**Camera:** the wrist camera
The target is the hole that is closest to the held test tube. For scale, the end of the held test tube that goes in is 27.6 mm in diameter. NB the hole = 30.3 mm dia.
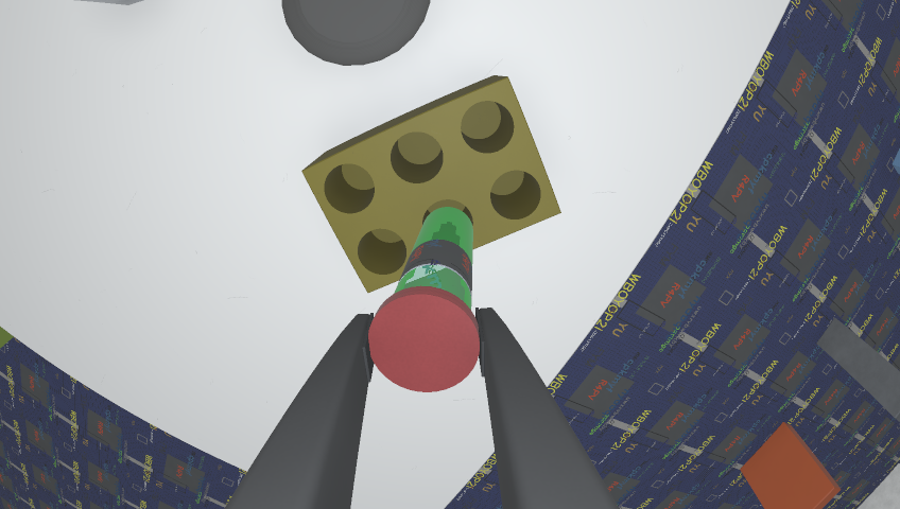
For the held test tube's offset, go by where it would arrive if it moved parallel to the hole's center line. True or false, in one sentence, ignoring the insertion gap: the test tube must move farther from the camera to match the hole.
True, it must move farther from the camera.
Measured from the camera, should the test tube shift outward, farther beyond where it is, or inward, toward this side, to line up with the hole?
Outward
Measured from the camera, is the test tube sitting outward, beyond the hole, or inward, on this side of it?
Inward
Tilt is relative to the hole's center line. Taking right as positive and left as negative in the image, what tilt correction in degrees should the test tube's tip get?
-4°
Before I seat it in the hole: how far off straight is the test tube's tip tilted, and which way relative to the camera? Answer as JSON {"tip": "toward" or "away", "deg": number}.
{"tip": "away", "deg": 4}
